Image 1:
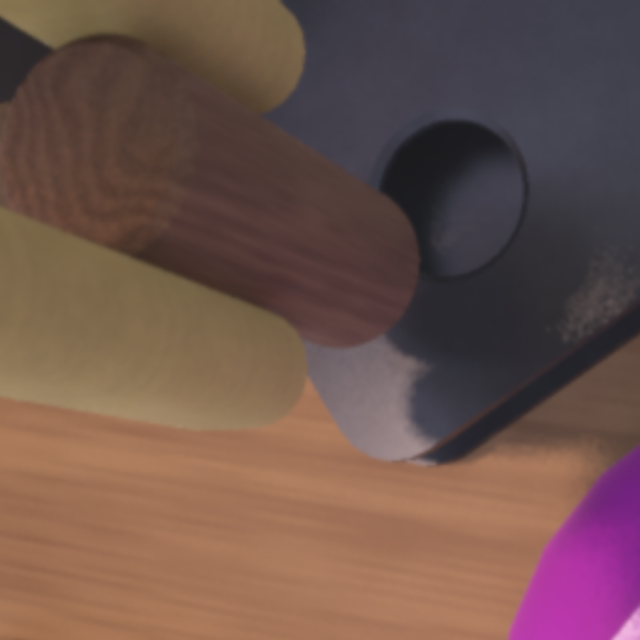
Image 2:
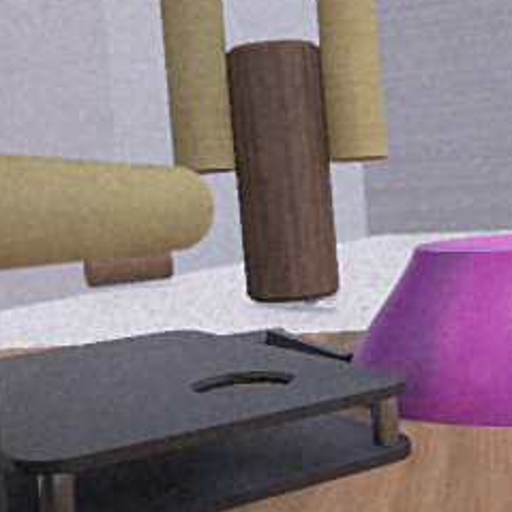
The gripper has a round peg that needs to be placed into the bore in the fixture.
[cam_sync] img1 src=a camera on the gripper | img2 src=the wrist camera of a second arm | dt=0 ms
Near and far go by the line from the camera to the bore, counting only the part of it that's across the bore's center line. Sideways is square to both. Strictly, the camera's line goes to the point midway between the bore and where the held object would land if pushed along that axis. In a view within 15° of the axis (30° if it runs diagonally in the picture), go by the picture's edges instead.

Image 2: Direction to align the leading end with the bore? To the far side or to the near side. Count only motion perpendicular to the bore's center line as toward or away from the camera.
far side
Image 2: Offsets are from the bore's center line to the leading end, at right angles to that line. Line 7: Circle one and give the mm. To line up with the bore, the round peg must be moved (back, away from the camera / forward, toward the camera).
Back, away from the camera, 6.0 mm
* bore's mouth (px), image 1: (446, 195)
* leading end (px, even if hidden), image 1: (347, 268)
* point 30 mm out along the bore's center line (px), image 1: (335, 119)
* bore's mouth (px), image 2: (242, 382)
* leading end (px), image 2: (294, 296)
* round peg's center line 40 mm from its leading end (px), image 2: (275, 78)
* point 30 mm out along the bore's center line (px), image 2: (230, 224)
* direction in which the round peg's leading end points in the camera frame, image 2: [0.08, 1.00, 0.06]
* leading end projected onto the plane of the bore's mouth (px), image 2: (300, 383)
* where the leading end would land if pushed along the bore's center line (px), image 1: (405, 294)
